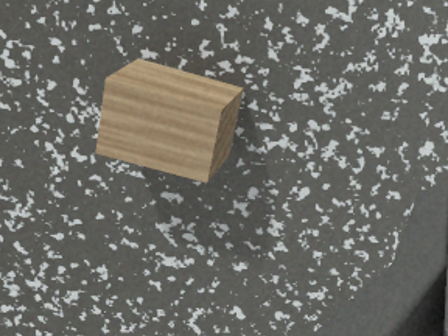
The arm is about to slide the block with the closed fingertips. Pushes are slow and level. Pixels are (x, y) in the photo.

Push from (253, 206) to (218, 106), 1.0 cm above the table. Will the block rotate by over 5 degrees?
Yes.
